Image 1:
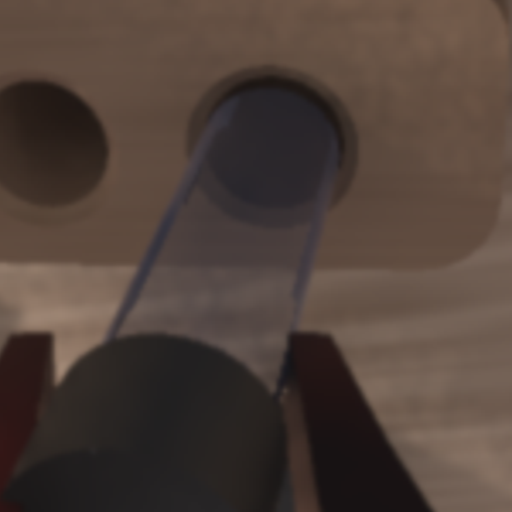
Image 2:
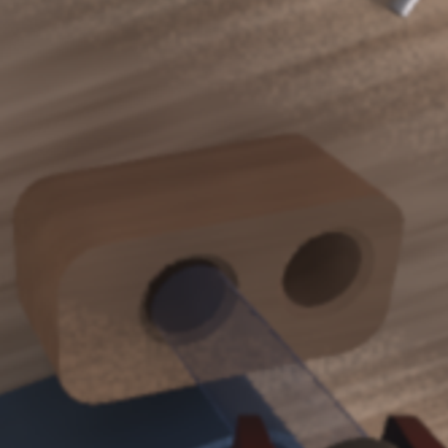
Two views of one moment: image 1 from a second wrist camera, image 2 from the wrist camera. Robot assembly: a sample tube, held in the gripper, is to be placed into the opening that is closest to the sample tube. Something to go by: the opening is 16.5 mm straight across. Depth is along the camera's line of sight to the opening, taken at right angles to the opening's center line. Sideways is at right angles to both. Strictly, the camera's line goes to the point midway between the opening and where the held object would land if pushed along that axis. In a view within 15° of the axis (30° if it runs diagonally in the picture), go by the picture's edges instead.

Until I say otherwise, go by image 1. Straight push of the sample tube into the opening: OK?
Yes. It's lined up and straight, so guide it straight in.
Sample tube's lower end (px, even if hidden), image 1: [270, 151]
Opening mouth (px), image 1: [271, 150]
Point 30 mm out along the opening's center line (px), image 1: [226, 272]
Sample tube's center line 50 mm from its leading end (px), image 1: [185, 388]
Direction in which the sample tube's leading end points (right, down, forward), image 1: [0.21, -0.54, 0.82]
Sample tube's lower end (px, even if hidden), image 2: [189, 300]
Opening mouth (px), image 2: [189, 301]
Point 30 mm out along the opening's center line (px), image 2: [258, 387]
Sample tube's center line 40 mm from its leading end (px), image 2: [287, 422]
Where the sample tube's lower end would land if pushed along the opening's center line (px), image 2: [189, 300]
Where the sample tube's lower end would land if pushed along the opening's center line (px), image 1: [270, 151]
